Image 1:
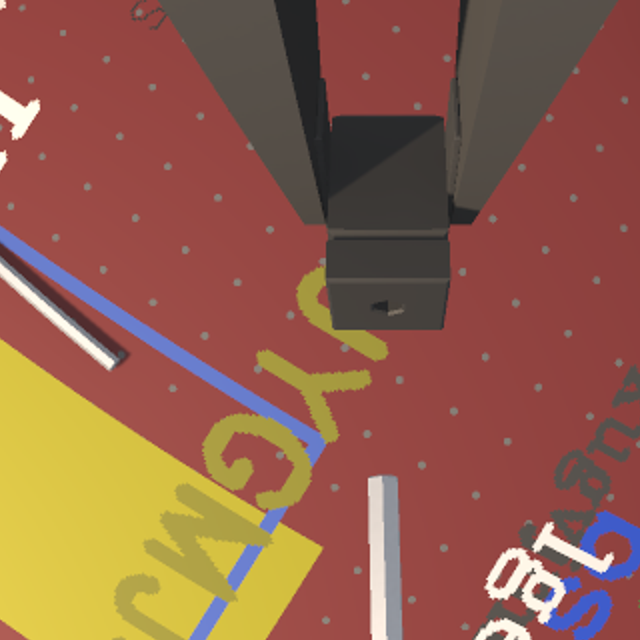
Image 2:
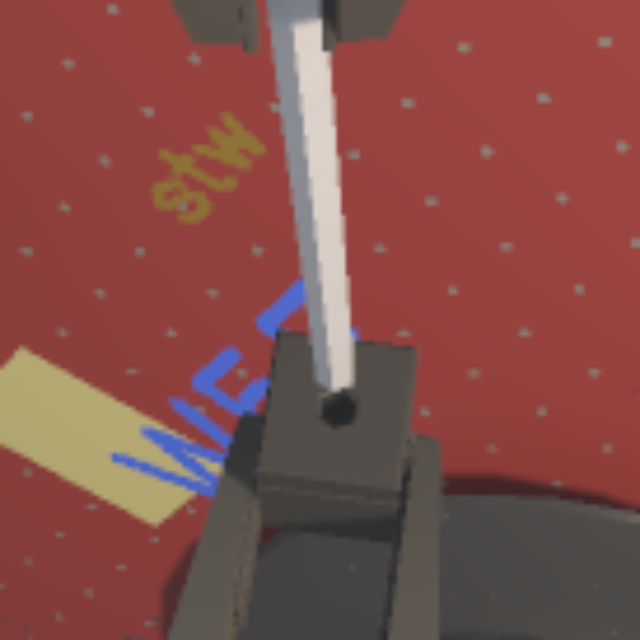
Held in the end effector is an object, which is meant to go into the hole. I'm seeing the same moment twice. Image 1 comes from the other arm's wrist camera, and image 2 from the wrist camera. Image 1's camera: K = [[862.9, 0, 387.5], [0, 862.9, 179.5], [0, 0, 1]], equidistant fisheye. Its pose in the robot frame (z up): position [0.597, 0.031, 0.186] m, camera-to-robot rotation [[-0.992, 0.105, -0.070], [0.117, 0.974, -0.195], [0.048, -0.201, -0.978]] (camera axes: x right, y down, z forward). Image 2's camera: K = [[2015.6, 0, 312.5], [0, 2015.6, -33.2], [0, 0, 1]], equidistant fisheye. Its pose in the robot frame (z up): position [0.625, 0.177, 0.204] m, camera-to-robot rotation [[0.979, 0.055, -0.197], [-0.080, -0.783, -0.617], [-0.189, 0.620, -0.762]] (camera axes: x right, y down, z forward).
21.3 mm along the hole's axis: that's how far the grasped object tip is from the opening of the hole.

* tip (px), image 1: [383, 477]
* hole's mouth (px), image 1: [388, 308]
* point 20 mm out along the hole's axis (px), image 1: [388, 473]
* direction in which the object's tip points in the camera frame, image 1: [-0.03, -0.84, 0.54]
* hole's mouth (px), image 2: [337, 407]
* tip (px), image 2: [335, 374]
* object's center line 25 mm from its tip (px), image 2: [324, 267]
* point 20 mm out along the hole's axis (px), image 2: [335, 339]
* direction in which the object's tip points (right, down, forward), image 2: [0.04, 0.50, 0.86]
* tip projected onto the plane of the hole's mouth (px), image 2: [337, 443]
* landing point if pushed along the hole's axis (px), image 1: [383, 295]
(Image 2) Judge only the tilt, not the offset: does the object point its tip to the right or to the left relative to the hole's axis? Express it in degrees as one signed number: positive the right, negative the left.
+1
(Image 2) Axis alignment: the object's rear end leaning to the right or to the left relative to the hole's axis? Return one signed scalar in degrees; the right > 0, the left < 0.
-1
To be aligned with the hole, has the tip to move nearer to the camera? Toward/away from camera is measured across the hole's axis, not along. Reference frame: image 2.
no
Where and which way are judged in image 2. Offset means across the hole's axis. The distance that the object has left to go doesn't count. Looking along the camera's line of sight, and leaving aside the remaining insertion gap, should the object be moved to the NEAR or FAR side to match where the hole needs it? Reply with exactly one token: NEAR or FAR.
FAR
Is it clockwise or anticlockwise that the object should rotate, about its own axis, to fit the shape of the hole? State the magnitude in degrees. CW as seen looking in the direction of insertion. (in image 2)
Can't tell exactly from this view: somewhere between 9° clockwise and 23° anticlockwise. A closer look or another angle would help.
